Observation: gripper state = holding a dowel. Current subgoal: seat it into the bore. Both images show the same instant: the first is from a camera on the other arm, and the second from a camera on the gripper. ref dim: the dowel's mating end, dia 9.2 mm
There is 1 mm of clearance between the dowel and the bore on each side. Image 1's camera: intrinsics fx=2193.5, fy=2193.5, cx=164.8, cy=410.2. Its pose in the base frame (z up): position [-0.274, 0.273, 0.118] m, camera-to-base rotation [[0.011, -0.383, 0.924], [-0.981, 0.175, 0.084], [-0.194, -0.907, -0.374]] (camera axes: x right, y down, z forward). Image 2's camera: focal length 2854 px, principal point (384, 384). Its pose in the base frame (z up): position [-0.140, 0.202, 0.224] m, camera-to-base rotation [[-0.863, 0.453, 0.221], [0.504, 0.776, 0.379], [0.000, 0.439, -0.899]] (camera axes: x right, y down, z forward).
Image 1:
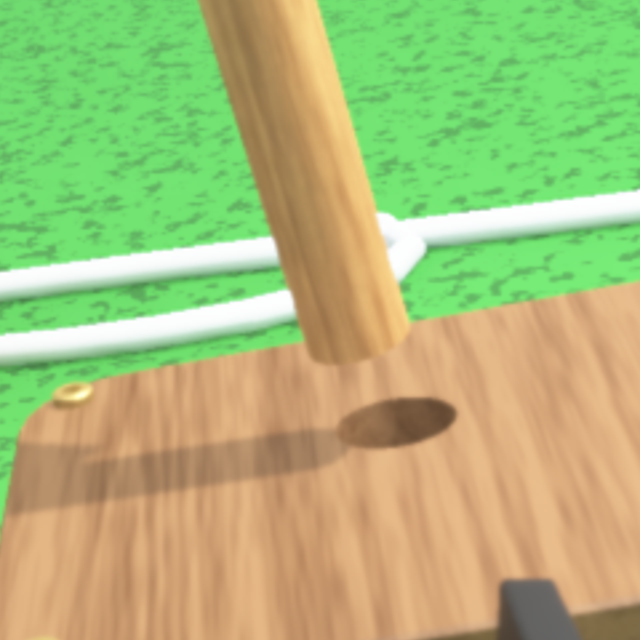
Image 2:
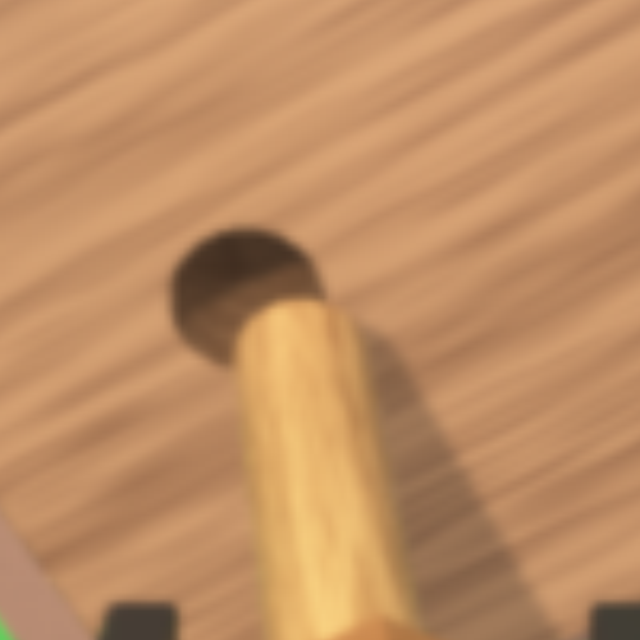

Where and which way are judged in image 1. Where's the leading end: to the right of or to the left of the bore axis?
Left
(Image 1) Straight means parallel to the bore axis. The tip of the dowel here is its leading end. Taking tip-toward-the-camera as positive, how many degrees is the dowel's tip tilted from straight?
-3.2 degrees
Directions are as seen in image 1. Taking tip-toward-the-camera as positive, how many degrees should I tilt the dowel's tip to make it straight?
3.2 degrees
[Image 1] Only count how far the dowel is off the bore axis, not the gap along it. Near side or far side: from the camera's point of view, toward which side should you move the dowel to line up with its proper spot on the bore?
Far side
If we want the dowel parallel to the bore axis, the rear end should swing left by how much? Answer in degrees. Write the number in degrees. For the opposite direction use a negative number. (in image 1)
-6.2
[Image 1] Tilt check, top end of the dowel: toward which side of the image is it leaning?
Left
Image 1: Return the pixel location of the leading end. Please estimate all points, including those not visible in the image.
(358, 339)
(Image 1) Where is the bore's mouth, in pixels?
(395, 422)
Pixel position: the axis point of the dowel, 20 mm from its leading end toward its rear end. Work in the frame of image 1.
(296, 131)
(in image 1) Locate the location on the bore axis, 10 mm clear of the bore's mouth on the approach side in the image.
(378, 320)
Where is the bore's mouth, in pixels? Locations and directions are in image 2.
(247, 300)
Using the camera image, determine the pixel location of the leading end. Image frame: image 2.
(300, 360)
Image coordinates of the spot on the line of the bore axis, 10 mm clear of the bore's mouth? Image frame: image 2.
(240, 360)
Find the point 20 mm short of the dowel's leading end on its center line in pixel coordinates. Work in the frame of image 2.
(325, 517)
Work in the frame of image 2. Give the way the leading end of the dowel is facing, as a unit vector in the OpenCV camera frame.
[-0.10, -0.49, 0.86]
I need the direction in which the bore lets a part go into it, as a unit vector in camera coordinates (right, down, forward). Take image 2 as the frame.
[0.00, -0.44, 0.90]
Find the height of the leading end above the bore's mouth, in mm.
10.0
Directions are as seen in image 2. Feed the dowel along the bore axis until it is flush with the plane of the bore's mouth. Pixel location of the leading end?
(304, 299)
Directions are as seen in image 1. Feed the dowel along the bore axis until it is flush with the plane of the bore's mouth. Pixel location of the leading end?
(376, 441)
